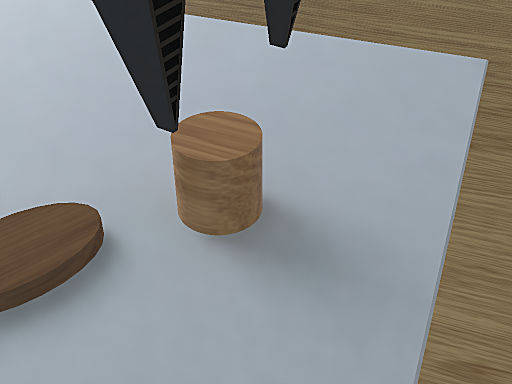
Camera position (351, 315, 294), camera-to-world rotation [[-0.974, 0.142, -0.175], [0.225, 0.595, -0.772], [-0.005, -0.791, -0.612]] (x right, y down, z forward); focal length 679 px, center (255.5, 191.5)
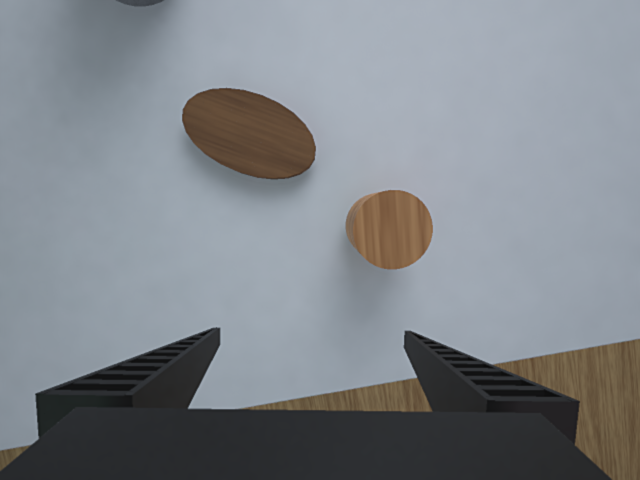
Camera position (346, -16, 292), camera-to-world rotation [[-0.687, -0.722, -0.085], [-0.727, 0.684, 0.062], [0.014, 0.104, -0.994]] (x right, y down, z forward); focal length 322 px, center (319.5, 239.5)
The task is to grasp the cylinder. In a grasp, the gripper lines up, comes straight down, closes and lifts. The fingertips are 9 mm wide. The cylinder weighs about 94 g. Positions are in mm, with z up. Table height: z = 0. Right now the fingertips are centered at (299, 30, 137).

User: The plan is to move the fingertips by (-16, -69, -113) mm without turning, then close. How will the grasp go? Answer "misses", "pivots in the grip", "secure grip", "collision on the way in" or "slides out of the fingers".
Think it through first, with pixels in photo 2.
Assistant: Open fingertips: (331, 239) and (440, 242)
Their height above the table: 23 mm
Way in: clear.
The fingers overlap it by 36 mm from their tips.
Width at the pads: 57 mm
Once gripped, the pads press on it about 5° from head-on.
Weight: about 94 g
Center of mass: (384, 227), 12 mm horizontally from the middle of where it's gripped
The pads can hold that.
Answer: secure grip

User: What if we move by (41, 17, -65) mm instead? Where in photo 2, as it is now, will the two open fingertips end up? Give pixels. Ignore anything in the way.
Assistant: (188, 273) and (322, 276)

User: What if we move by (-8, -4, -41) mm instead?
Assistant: (253, 315) and (399, 317)

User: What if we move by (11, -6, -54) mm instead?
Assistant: (239, 285) and (377, 288)

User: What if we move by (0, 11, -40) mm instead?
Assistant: (227, 321) and (374, 324)
